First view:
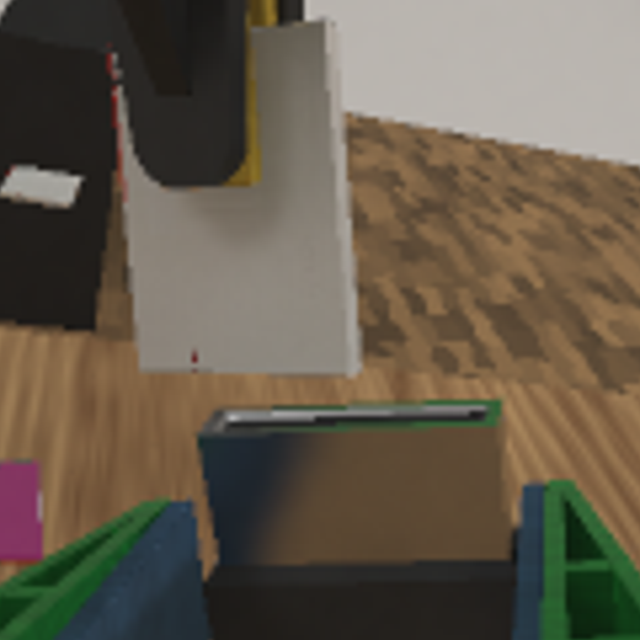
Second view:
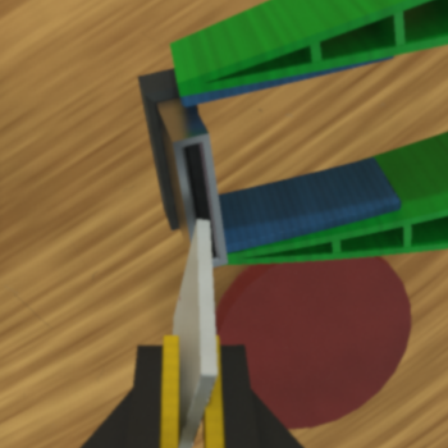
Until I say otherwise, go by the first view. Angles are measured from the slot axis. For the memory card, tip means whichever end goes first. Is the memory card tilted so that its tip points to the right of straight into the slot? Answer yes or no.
no
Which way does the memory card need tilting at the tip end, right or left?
Right
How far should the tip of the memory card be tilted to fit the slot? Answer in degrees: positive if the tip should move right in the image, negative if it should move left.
+3.6°
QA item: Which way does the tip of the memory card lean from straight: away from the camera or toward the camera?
The tip leans 12.4° toward the camera.
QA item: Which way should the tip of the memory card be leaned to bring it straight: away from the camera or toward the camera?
The tip should be leaned 12.4° away from the camera.
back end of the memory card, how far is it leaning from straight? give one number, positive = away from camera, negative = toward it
+12.4°
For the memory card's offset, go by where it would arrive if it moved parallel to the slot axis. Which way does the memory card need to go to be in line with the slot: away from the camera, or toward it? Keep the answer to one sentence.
It needs to go toward the camera.
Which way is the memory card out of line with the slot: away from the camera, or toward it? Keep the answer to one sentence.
It is out of line away from the camera.
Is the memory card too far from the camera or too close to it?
Too far from the camera, by 7.2 mm.
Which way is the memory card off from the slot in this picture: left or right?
left
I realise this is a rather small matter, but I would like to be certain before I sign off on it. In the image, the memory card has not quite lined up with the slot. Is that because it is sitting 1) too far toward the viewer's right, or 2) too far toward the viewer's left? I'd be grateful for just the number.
2
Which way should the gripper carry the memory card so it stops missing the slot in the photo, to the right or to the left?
It should carry it to the right.
